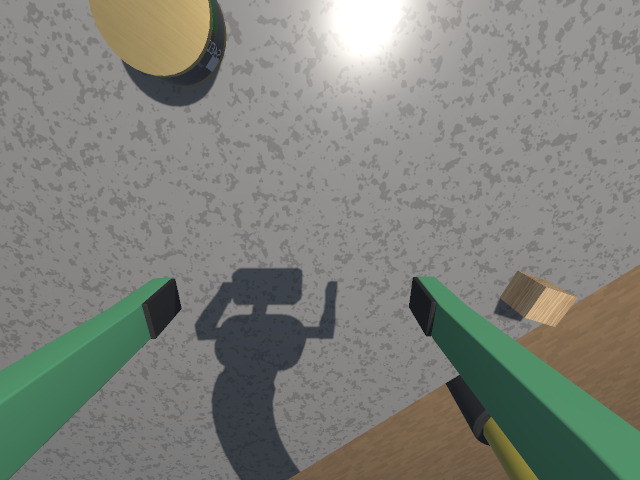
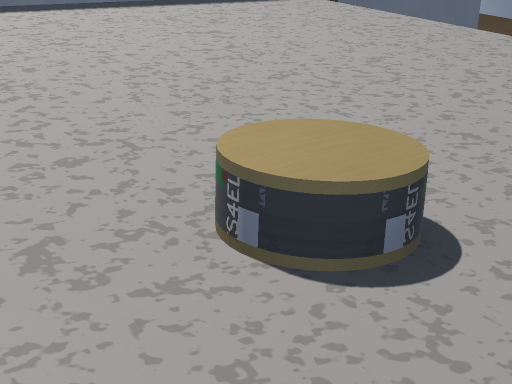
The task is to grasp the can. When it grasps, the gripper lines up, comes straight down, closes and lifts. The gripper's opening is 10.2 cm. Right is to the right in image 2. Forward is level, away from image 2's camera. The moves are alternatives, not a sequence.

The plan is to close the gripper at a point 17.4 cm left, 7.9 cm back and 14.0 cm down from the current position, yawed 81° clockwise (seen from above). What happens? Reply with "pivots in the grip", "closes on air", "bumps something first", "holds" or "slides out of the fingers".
holds

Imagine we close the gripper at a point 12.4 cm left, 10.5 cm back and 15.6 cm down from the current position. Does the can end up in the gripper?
No.

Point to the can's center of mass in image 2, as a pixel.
(319, 187)

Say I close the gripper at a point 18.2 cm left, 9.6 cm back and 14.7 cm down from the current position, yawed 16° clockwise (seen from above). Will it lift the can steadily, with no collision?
No.

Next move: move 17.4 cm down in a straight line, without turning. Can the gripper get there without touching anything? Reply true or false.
false

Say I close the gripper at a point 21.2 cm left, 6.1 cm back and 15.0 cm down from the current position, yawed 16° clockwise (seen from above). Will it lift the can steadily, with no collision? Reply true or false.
false

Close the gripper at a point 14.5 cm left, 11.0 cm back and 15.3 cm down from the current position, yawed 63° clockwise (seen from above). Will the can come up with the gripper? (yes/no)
no

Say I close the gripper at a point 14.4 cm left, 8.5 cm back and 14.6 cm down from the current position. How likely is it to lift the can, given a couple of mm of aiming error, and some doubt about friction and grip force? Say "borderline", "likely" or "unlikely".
borderline

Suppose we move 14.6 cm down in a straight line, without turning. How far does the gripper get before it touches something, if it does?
All the way

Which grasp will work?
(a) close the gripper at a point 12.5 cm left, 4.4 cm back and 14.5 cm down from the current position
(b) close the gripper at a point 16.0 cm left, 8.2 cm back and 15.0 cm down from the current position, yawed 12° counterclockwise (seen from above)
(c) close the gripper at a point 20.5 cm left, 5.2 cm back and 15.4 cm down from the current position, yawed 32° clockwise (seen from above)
(b)
